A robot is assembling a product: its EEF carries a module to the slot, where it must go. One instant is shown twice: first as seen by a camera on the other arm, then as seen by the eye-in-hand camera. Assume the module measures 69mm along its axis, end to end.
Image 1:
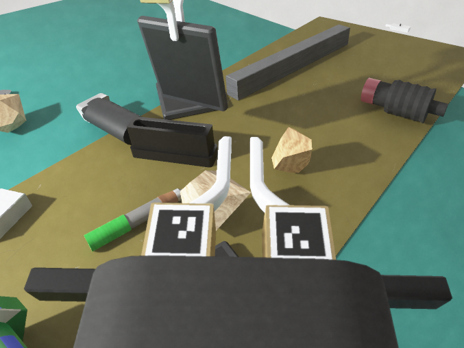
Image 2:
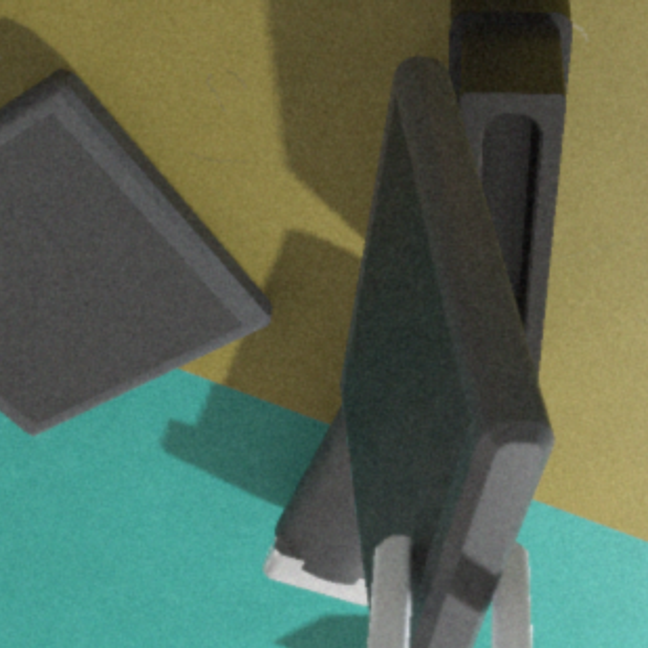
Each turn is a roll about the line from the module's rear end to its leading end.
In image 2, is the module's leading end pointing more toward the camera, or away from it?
away
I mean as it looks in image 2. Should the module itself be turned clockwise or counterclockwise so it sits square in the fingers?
counterclockwise
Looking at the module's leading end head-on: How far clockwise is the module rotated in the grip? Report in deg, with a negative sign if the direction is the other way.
-11
